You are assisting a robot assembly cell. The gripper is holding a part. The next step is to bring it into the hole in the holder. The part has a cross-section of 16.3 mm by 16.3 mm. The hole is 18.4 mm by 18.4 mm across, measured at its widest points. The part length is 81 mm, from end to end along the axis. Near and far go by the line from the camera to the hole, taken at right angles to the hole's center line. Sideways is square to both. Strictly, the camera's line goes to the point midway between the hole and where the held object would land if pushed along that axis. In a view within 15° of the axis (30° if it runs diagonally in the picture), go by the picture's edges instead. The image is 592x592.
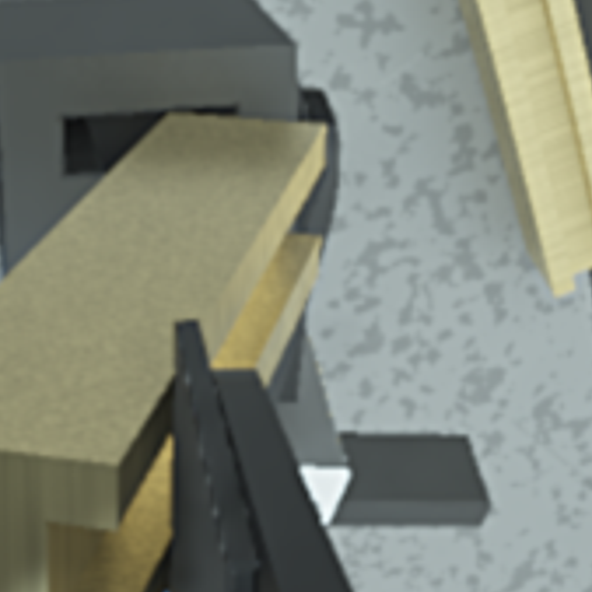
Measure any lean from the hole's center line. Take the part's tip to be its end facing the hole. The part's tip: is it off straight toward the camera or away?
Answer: Away, by 12.4°.

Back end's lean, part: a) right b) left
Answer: b

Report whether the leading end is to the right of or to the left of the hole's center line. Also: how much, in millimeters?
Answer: right, 9 mm
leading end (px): (245, 194)
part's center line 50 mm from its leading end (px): (120, 374)
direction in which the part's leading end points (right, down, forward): [0.27, -0.32, 0.91]
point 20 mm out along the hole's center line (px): (181, 264)
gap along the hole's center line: 4 mm
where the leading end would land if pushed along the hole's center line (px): (237, 181)
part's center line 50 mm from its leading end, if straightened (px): (368, 405)
